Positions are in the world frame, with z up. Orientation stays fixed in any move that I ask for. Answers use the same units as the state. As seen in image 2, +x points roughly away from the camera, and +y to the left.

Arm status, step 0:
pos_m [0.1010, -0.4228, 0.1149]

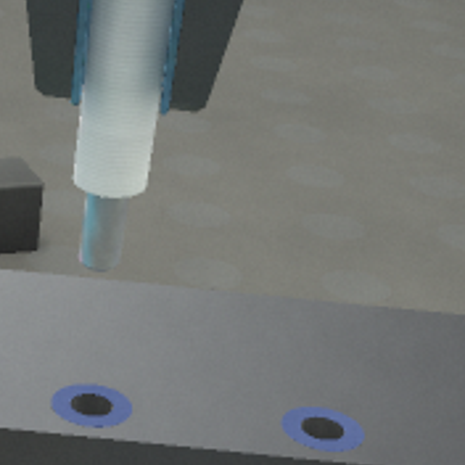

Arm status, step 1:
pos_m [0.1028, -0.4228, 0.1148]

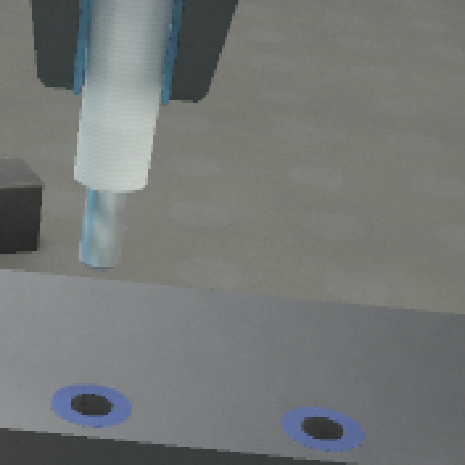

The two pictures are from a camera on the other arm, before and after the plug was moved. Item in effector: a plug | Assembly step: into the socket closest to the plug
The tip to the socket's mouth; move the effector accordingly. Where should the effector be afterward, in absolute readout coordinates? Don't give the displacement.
[0.1028, -0.4244, 0.0940]

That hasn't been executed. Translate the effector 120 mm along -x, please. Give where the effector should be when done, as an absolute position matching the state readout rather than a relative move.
[-0.0172, -0.4228, 0.1148]

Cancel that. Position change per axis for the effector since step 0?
[0.0018, 0.0000, -0.0001]

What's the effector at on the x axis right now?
0.1028
